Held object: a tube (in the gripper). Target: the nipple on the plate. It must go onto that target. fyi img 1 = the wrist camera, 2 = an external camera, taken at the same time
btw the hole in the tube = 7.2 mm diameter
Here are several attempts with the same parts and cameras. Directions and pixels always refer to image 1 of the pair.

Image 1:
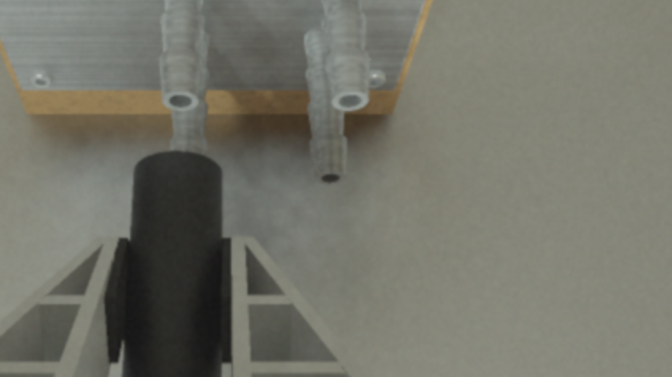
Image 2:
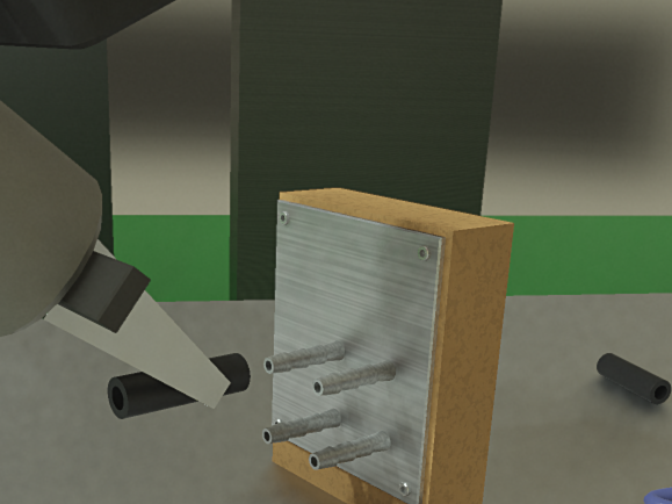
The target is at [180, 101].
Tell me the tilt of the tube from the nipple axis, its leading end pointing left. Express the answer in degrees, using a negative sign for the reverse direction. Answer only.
0
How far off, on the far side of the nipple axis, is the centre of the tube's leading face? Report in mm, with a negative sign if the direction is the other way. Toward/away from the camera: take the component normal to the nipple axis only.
0
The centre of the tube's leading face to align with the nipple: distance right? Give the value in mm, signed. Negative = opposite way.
0
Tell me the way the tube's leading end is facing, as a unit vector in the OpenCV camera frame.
[0.00, -0.90, 0.44]
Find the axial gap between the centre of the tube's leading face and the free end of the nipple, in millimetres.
12 mm

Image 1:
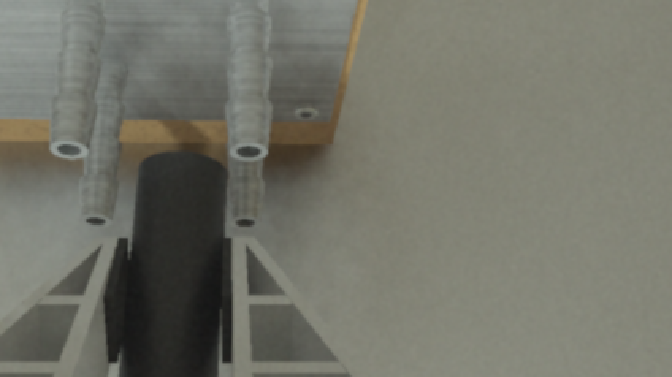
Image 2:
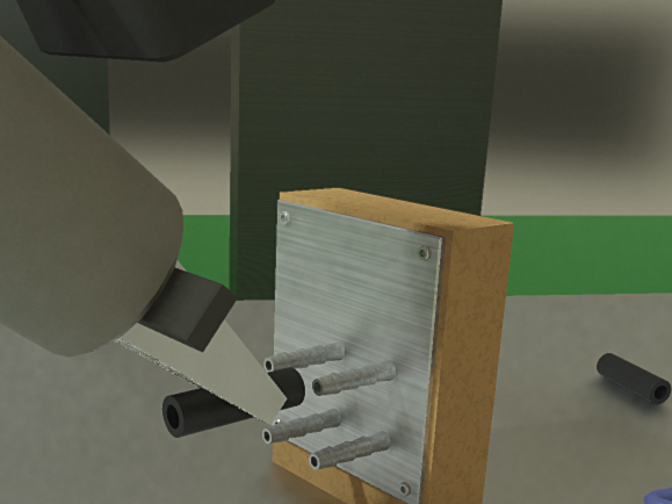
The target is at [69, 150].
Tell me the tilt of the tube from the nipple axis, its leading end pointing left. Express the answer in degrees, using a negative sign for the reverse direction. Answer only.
-1
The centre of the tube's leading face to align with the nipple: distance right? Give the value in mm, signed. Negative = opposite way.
-16
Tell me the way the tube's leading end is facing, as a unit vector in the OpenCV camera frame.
[0.04, -0.91, 0.41]
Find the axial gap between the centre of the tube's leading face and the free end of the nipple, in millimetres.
2 mm

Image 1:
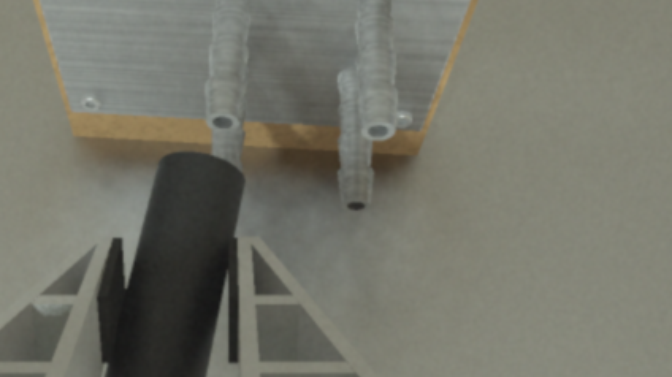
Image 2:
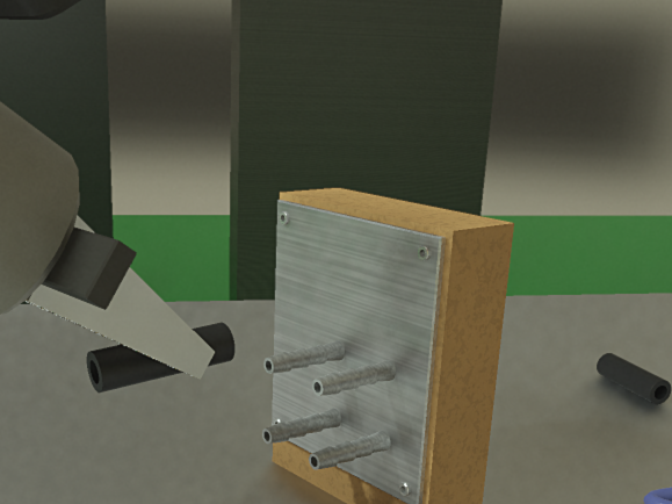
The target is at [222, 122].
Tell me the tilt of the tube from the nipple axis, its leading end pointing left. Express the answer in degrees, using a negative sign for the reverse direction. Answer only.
-7
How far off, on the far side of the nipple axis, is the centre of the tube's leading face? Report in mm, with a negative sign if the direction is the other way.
-10
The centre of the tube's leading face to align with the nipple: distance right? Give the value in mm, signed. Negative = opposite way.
2
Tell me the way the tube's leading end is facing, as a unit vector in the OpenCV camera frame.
[0.19, -0.89, 0.41]
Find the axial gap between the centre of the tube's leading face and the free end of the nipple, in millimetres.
16 mm

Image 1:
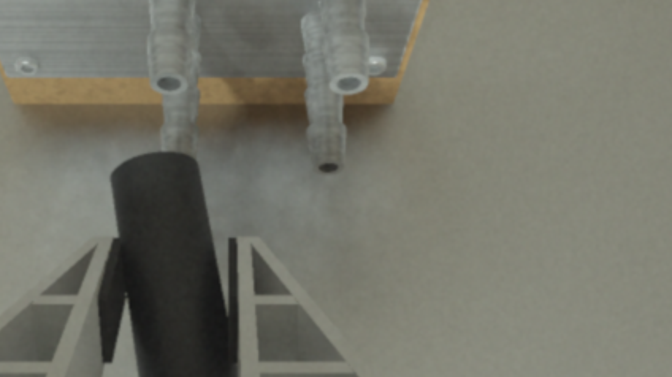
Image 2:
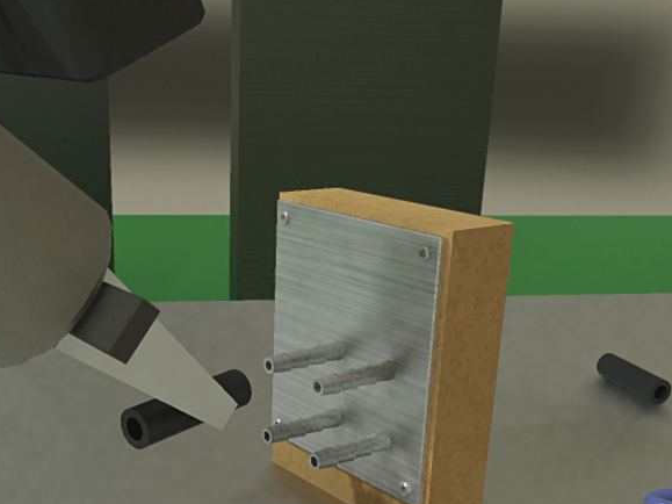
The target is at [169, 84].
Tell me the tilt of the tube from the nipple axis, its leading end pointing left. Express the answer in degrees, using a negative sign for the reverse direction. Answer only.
11
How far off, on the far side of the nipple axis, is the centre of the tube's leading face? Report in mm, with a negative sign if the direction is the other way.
6
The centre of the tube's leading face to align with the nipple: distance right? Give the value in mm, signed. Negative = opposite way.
2
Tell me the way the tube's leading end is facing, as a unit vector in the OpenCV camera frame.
[-0.19, -0.90, 0.39]
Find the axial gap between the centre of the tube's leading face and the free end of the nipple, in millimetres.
10 mm

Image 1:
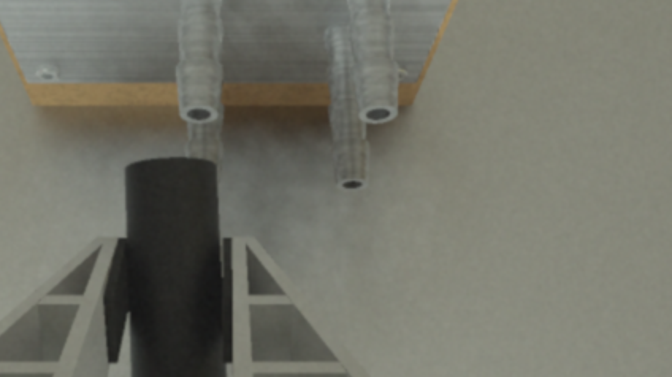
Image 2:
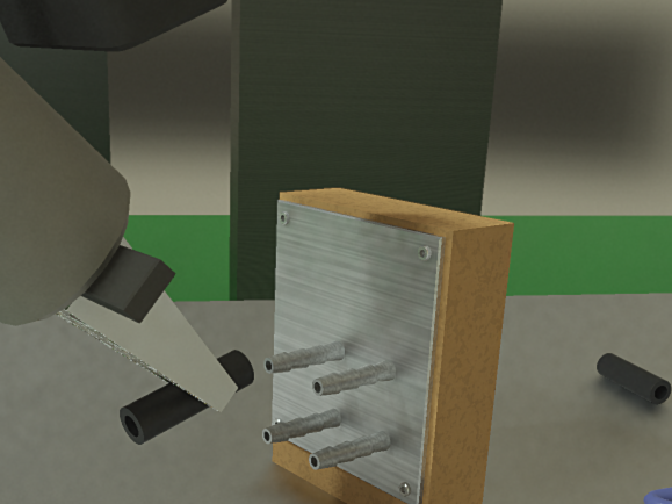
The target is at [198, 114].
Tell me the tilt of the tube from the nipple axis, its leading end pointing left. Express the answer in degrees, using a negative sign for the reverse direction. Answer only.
4
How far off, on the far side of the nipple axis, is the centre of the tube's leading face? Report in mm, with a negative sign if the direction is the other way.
0
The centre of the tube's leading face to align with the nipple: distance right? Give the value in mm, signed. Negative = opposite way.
4
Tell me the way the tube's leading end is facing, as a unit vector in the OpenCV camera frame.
[-0.05, -0.99, 0.15]
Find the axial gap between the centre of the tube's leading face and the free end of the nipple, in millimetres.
8 mm
